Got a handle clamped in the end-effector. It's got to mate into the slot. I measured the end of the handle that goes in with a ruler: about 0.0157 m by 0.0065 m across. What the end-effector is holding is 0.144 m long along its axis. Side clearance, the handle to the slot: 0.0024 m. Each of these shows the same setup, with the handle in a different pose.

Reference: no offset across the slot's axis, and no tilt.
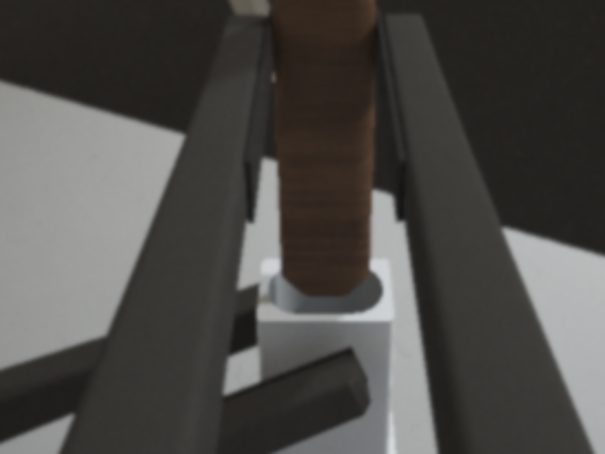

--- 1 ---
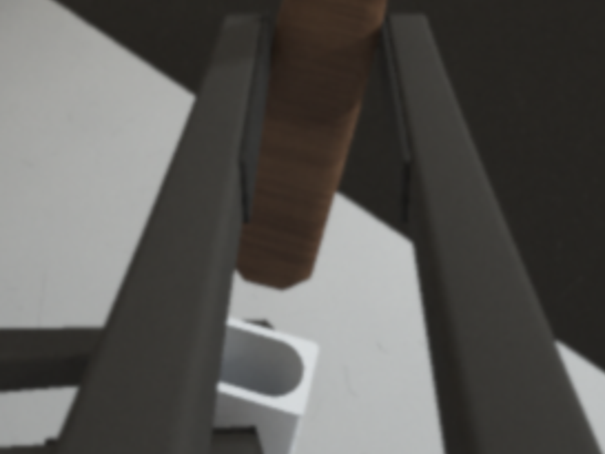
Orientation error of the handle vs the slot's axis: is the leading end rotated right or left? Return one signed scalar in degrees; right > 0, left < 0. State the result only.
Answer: -2
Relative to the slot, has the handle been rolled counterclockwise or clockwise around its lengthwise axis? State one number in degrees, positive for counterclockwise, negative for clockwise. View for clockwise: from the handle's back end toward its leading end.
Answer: 4
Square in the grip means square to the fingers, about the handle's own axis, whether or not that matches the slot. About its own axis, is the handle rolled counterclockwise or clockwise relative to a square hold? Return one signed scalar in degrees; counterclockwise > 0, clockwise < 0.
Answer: -7
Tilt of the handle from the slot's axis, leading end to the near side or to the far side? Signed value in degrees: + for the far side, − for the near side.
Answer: -1
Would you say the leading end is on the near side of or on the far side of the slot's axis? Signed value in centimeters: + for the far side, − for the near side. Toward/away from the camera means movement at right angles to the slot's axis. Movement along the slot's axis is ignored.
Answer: 0.7
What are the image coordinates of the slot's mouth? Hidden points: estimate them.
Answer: [247, 359]
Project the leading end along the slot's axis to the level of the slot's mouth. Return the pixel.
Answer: [255, 325]

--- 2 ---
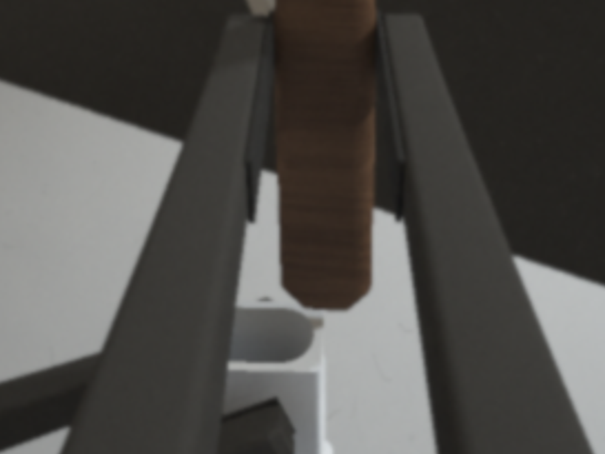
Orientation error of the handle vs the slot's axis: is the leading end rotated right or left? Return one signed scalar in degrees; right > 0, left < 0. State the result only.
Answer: 0
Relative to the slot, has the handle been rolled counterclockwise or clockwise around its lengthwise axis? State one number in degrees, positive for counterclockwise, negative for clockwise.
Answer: -4
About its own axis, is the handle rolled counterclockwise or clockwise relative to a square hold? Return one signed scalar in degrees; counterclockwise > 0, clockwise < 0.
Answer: -6
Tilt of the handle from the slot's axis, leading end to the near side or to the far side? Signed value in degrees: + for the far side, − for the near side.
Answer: -4
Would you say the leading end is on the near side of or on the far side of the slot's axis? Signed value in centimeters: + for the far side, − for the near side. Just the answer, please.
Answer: 0.2
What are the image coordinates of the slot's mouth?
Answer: [254, 334]
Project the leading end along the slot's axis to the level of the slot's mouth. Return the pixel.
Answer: [325, 318]
